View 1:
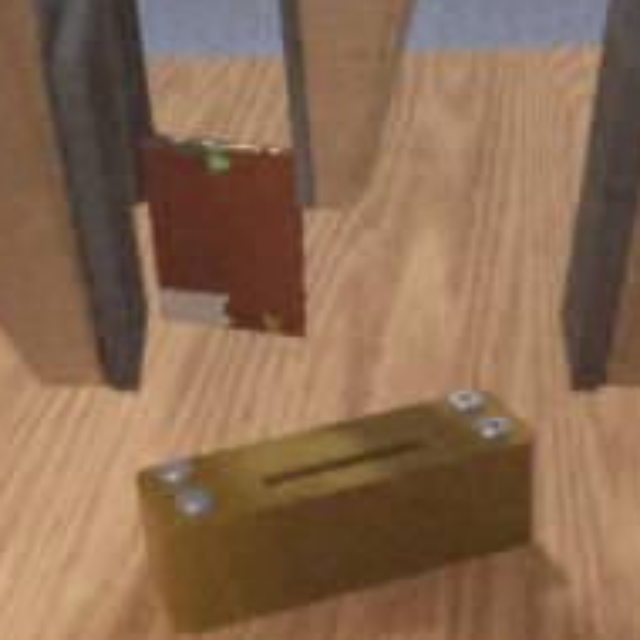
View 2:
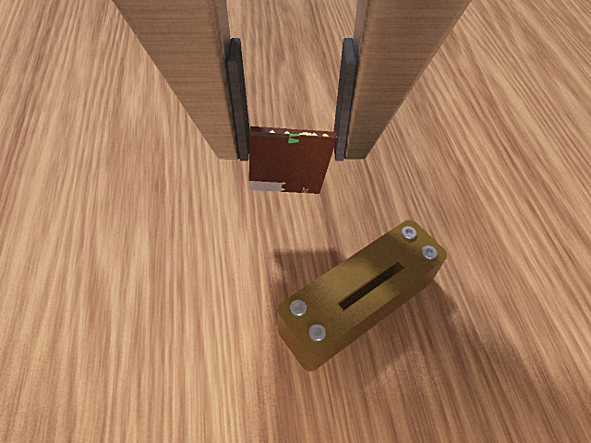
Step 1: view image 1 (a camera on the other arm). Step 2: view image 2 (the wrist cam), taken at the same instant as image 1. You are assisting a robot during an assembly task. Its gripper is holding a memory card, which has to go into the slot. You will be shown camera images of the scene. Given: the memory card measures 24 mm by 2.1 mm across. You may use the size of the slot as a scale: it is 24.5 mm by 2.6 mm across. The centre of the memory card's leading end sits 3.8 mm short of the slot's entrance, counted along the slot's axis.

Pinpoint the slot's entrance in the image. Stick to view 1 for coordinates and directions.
[346, 460]
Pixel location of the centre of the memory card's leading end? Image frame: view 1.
[234, 326]
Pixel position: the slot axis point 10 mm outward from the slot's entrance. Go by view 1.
[342, 397]
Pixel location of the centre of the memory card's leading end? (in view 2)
[284, 189]
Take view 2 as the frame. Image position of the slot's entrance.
[372, 284]
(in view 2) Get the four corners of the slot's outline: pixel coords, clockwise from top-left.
[338, 303], [398, 261], [404, 266], [344, 309]
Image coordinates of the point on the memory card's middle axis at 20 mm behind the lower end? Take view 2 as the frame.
[289, 156]
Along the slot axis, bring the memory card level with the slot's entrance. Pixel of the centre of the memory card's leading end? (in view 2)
[284, 196]
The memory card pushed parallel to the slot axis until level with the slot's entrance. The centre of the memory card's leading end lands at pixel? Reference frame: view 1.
[236, 347]
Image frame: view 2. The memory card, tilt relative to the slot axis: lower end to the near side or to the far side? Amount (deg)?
8° to the far side
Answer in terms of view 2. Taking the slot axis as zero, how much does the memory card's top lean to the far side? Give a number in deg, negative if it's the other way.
-8
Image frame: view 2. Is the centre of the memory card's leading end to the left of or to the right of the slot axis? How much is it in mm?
32.3 mm left
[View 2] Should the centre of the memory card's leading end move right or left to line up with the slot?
right
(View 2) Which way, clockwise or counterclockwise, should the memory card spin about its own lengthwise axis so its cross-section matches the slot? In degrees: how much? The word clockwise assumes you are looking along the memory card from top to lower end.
36° counterclockwise
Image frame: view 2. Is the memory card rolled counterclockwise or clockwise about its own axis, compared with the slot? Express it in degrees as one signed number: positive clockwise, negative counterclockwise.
36
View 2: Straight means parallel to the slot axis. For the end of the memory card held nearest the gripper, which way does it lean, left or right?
right
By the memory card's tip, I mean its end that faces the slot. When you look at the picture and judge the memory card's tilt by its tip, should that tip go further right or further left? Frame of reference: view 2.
The tip should go further right.
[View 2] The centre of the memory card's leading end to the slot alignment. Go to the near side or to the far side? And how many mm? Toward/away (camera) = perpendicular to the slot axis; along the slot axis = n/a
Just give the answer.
28.2 mm to the near side
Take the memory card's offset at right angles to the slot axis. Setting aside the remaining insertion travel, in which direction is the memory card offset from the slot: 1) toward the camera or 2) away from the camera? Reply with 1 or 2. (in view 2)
2
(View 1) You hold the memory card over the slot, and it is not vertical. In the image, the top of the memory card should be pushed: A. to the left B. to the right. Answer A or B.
A
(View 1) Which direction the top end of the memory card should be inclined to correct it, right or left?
It should be inclined to the left.
